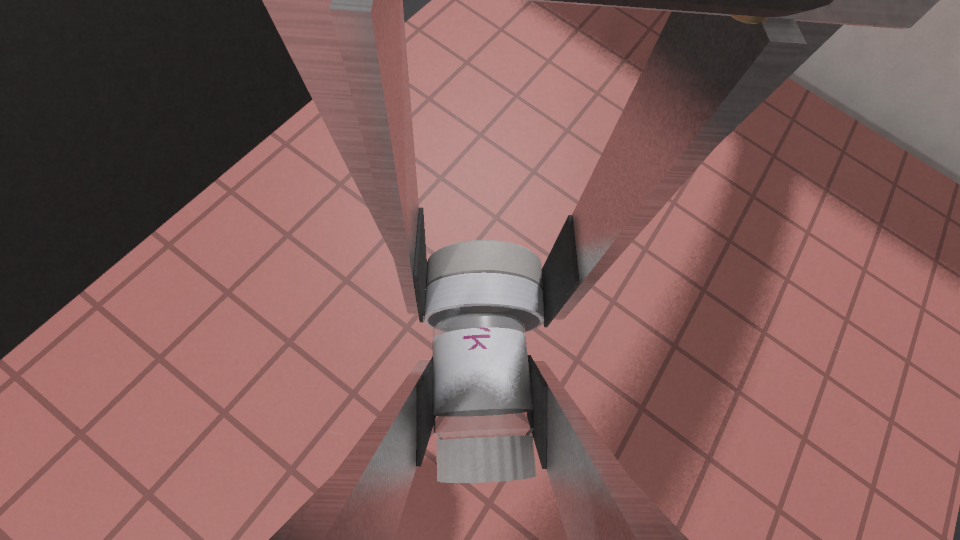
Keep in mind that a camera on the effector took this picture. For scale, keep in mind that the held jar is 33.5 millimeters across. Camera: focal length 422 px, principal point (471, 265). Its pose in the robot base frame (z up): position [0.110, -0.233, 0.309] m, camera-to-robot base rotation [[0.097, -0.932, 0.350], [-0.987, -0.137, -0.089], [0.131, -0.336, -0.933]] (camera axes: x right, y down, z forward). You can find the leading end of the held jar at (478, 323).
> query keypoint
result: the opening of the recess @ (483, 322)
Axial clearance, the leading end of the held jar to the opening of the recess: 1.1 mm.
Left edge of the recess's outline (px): (428, 322)
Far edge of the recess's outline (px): (483, 335)
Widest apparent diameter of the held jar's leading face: 80 px
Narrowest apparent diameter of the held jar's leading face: 21 px
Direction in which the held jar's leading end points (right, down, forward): [-0.05, -0.92, 0.39]
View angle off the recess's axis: 75°
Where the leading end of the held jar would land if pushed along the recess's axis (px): (478, 320)
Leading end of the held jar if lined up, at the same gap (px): (483, 325)
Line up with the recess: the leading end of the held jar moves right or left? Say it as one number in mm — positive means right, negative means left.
2.0
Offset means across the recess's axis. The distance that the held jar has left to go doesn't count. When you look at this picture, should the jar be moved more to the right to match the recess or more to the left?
right
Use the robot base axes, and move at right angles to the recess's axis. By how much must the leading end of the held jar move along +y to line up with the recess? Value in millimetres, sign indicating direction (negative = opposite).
-2.4
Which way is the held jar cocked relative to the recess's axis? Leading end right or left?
Left
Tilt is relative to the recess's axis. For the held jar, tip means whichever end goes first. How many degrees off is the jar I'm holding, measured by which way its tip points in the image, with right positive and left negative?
-4°
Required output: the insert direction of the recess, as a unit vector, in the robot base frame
[1.00, 0.07, -0.05]
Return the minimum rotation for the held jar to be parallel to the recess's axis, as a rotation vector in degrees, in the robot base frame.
[0, 0, -4]
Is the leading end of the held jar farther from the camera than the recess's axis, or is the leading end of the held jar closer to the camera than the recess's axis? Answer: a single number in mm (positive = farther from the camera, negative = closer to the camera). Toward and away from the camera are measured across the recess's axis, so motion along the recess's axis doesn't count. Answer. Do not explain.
-2.7
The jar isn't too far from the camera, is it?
No, it isn't.
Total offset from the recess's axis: 3.3 mm
